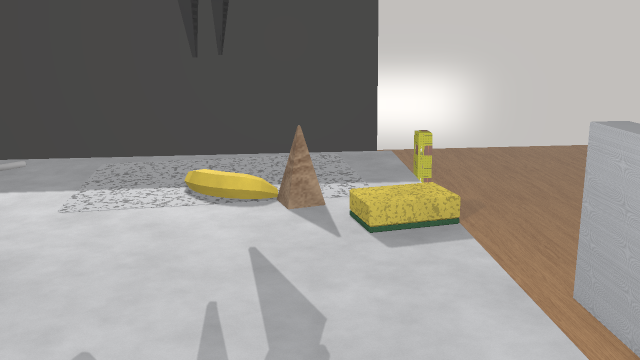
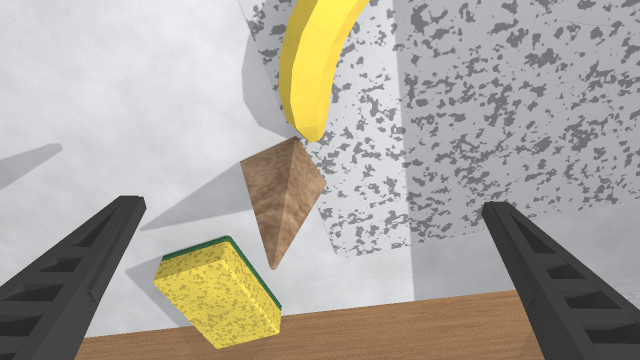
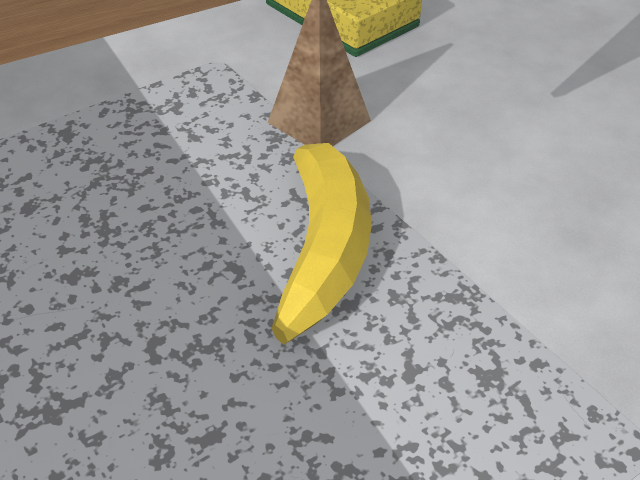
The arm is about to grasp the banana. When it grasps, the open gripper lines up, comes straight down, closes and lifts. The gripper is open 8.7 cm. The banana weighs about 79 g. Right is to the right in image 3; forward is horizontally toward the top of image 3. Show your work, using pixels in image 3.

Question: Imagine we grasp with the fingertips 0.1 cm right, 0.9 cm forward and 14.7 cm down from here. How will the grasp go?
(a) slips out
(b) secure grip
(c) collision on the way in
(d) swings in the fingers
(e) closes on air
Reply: Open fingertips: [266, 217] and [421, 184]
Their height above the table: 2.7 cm
Way in: clear.
The fingers overlap it by 0.2 cm from their tips.
They meet a corner or a slope.
That's too steep for friction to hold.
Answer: a
